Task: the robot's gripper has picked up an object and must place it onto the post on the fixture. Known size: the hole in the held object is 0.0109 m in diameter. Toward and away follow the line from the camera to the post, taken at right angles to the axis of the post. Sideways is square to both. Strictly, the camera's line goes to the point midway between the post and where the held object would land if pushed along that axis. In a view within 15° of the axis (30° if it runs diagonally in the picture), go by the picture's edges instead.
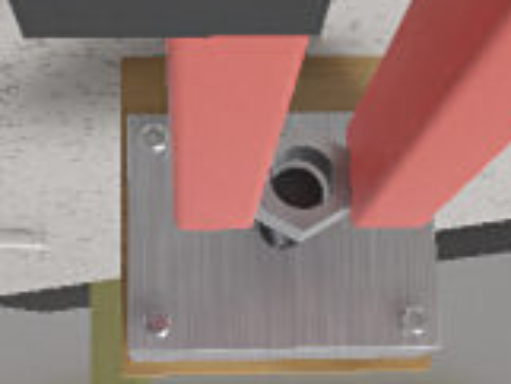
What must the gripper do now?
It's lined up and straight, so push it straight on.
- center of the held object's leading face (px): (297, 190)
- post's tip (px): (296, 192)
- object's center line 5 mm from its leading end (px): (300, 183)
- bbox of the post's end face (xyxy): [269, 166, 323, 219]
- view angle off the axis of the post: 16 deg
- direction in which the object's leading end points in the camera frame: [-0.02, 0.14, 0.99]
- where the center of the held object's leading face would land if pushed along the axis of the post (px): (296, 192)
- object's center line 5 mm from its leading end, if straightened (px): (300, 183)
